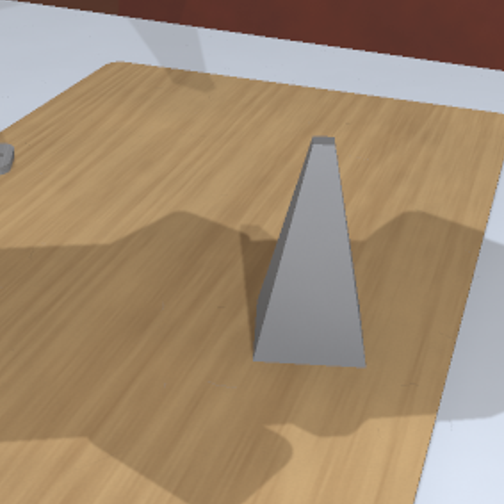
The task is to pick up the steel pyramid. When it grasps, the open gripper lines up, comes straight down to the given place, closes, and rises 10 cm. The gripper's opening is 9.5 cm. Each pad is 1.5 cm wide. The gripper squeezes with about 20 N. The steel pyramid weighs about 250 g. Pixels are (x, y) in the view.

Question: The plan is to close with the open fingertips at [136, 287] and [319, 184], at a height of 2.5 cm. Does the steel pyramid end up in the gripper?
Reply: No
